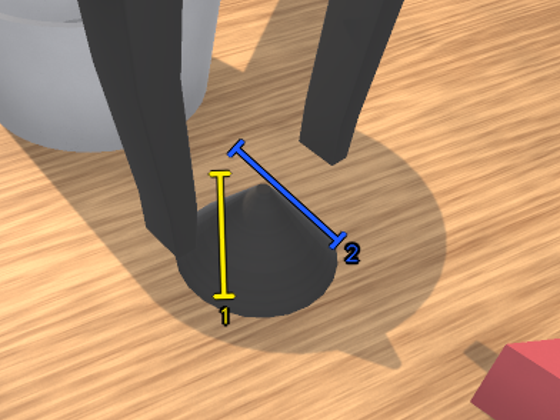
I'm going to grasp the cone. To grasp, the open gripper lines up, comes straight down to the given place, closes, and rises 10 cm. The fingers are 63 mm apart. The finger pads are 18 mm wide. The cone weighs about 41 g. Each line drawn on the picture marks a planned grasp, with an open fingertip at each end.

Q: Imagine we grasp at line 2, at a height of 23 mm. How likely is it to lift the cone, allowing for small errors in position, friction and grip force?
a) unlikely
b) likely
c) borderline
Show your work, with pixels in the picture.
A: Open fingertips: [235, 148] and [337, 240]
Way in: clear.
The fingers overlap it by 9 mm from their tips.
They meet a corner or a slope.
That's too steep for friction to hold.
Answer: a
